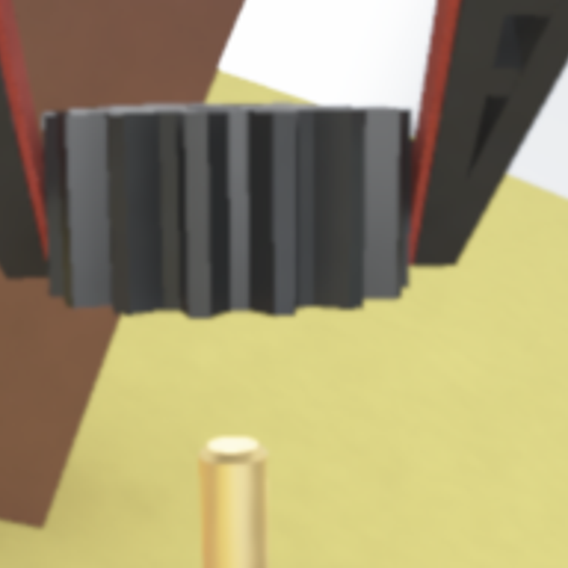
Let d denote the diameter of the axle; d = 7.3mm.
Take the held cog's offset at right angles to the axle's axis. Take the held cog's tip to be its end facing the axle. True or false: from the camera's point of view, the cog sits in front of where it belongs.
True
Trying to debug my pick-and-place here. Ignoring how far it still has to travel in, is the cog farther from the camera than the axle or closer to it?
Closer
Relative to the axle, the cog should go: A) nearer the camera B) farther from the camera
B
